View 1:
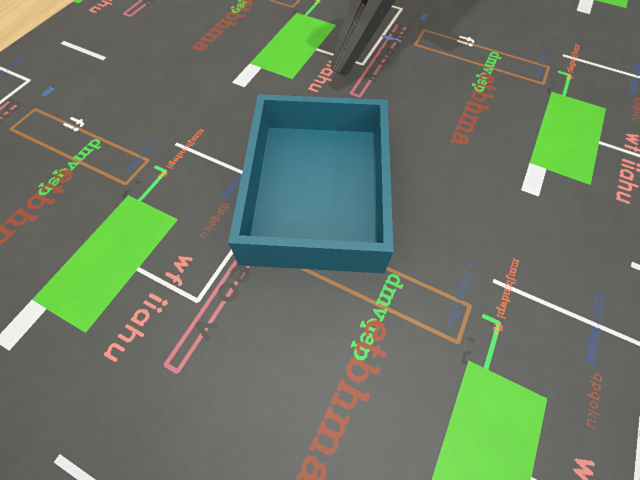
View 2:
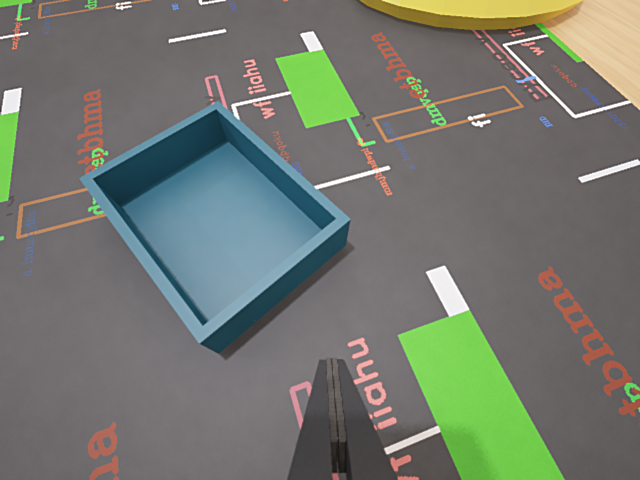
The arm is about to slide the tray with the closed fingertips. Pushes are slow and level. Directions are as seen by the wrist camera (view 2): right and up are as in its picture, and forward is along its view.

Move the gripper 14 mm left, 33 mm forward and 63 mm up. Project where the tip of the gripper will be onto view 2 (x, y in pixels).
[296, 198]

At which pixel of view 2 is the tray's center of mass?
[220, 217]

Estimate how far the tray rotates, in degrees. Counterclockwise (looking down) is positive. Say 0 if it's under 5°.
28
